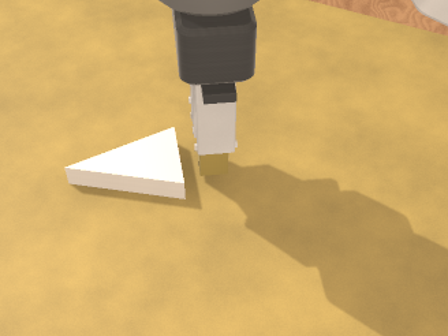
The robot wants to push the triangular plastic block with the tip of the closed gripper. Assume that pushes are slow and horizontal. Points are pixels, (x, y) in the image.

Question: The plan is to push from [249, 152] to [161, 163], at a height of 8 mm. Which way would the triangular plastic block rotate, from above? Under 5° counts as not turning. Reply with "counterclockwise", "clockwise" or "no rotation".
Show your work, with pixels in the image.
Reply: In the image, it goes mostly left.
The center of mass is at [142, 166].
The push's line passes through the center of mass.
Pushing left, through the center of mass, slides it with almost no turn.
Answer: no rotation
